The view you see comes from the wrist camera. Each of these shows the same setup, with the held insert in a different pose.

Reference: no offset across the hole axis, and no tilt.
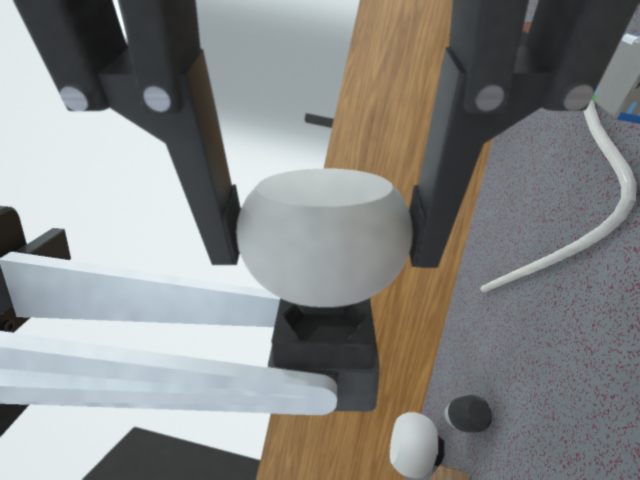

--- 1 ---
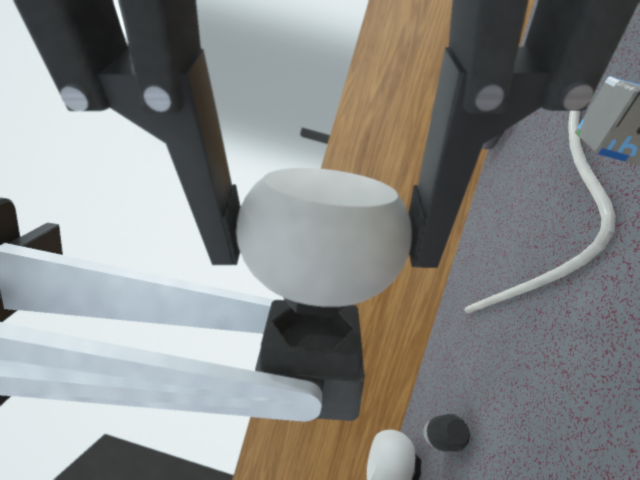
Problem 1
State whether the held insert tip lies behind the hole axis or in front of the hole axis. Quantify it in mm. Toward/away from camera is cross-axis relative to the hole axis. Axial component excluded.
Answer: In front, 2 mm

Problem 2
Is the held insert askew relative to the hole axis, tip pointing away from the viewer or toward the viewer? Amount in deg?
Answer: Away, 1°
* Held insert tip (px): (315, 297)
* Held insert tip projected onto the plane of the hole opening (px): (312, 328)
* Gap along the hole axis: 11 mm

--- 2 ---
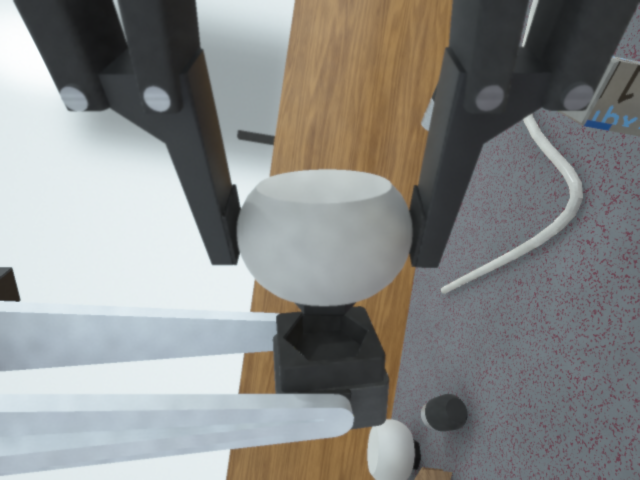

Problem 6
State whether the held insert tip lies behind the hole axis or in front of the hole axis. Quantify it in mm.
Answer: Behind, 3 mm

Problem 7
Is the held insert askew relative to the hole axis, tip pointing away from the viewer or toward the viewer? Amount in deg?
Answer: 0°
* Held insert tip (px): (325, 297)
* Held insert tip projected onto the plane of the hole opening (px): (325, 326)
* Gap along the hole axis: 10 mm

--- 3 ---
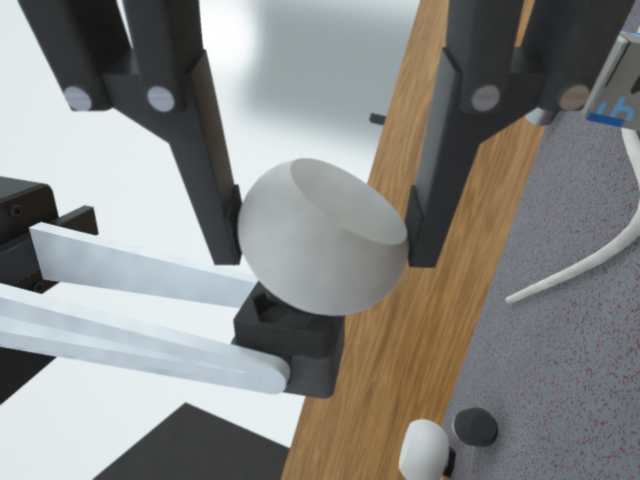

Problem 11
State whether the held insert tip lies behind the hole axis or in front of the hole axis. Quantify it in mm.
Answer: In front, 3 mm

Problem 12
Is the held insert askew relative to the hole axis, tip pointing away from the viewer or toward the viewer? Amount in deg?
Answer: Away, 13°
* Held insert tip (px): (289, 286)
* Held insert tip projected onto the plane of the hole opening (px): (290, 308)
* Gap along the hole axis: 8 mm

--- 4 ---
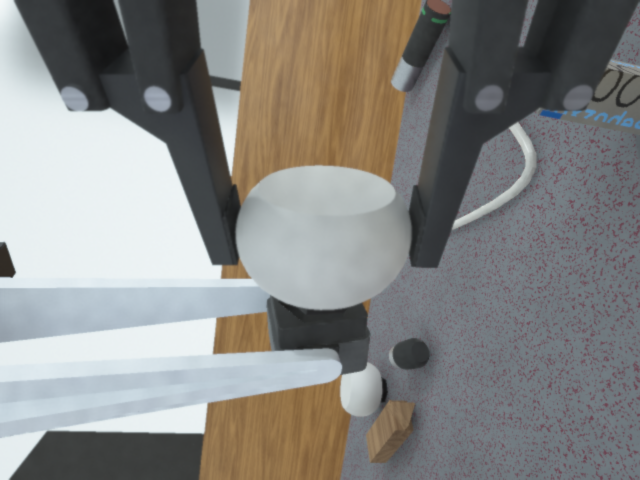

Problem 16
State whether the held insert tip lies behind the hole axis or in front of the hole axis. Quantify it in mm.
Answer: In front, 12 mm

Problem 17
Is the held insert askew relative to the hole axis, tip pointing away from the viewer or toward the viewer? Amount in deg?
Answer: Toward, 1°
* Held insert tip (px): (320, 294)
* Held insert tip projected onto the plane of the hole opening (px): (319, 322)
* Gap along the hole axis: 11 mm

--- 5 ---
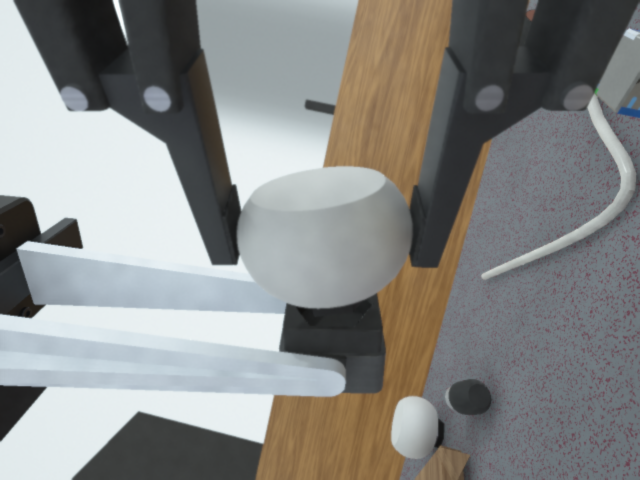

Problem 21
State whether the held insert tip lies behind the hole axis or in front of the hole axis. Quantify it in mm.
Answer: In front, 5 mm

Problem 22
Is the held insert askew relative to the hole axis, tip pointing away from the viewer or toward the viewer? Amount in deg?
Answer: 0°
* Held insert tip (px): (333, 295)
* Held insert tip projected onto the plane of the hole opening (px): (333, 313)
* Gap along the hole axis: 6 mm

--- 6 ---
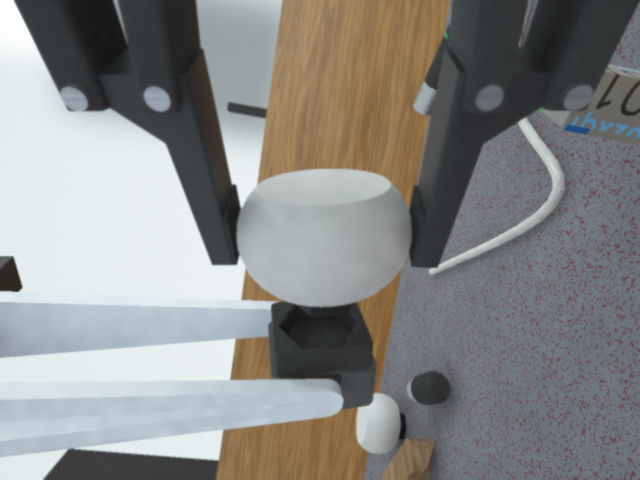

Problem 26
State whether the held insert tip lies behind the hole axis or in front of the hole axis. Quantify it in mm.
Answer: In front, 3 mm

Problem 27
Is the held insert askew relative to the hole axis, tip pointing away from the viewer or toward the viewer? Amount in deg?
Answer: Toward, 3°
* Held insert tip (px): (326, 297)
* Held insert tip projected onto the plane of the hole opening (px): (326, 329)
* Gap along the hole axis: 12 mm
